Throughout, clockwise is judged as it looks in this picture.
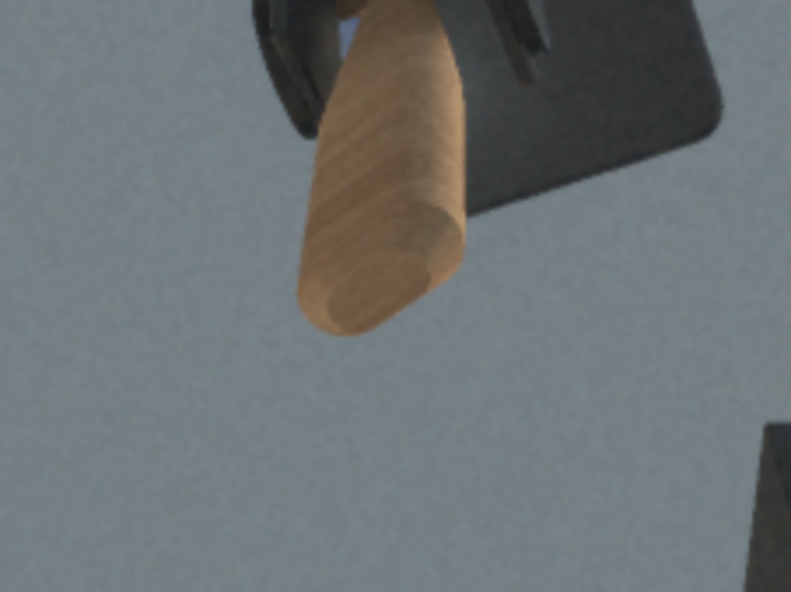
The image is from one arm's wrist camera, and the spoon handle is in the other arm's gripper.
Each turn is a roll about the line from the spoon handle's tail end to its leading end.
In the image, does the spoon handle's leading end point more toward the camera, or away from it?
toward

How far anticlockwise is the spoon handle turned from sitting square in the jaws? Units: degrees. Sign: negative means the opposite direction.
15.9
